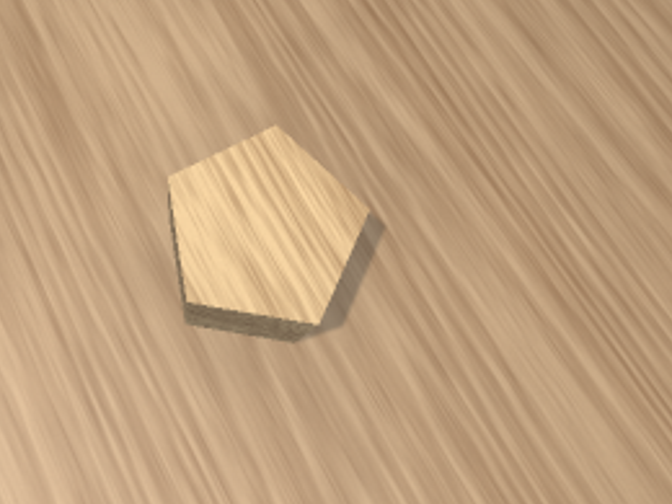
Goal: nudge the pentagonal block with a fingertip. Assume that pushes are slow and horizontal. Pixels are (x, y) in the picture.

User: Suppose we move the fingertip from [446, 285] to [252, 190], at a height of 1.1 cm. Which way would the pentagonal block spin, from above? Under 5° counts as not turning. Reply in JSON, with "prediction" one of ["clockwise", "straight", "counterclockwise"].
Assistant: {"prediction": "counterclockwise"}

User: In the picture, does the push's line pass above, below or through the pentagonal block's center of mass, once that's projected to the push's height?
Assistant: Above it

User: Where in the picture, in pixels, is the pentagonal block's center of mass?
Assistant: [255, 243]
